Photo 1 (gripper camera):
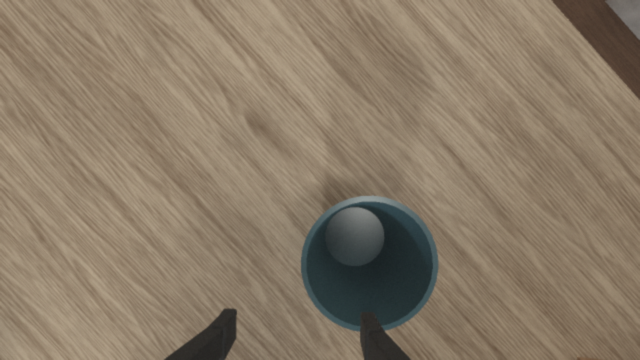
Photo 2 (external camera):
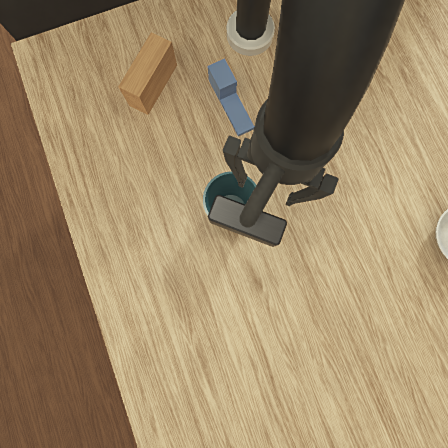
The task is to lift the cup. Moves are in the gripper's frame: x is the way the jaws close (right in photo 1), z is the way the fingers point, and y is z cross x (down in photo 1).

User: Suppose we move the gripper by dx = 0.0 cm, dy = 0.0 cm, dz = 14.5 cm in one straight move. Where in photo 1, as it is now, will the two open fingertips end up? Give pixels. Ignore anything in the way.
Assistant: (278, 250) and (341, 251)

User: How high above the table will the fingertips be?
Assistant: -2.0 cm

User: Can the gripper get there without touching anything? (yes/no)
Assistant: no

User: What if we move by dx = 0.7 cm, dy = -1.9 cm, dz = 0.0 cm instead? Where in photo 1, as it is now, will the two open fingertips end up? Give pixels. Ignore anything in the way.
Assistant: (250, 287) and (374, 290)

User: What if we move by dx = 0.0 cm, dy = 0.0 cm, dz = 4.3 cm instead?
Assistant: (255, 290) and (351, 292)

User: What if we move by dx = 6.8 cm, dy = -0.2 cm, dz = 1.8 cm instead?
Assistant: (367, 306) and (477, 309)

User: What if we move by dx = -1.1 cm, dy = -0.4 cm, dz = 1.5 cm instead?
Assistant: (224, 302) and (336, 305)

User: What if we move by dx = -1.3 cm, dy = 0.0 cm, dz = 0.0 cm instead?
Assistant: (210, 323) and (333, 326)

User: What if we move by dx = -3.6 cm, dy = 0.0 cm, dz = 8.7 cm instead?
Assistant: (222, 268) and (300, 269)
